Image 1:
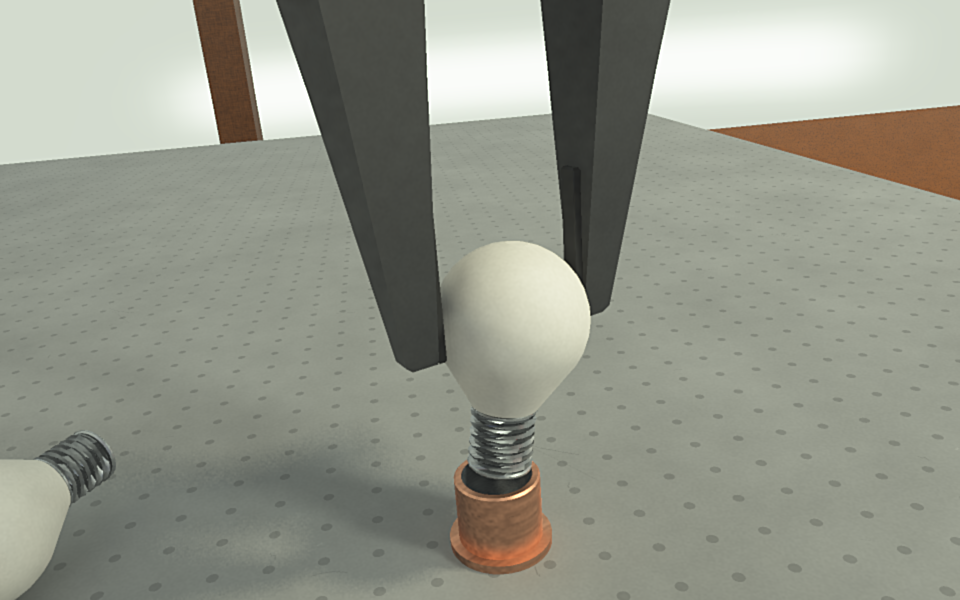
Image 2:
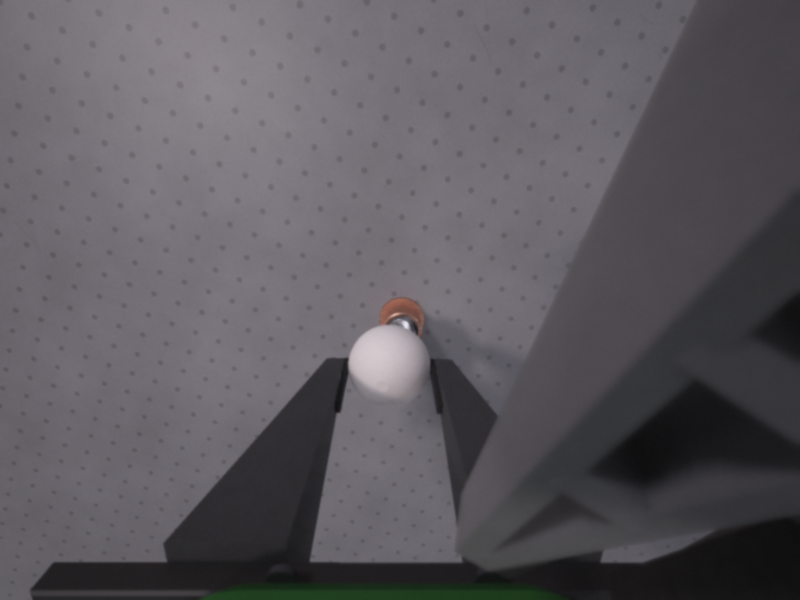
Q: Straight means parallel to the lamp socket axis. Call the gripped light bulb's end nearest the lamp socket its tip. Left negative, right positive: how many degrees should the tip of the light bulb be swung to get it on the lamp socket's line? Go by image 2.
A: -9°
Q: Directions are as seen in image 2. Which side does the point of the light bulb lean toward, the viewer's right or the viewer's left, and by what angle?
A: The viewer's right, 9°
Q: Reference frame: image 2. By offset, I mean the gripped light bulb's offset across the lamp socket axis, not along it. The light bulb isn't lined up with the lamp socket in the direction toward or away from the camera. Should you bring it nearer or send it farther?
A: Farther
